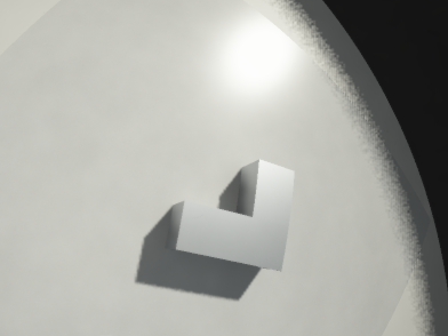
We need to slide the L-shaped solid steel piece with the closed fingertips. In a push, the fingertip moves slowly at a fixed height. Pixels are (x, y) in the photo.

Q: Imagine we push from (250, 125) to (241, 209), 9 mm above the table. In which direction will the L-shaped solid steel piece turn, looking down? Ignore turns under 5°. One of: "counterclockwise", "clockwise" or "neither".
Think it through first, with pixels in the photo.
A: In the photo, it goes mostly down.
The center of mass is at (241, 223).
The push's line passes through the center of mass.
Pushing down, through the center of mass, slides it with almost no turn.
Answer: neither
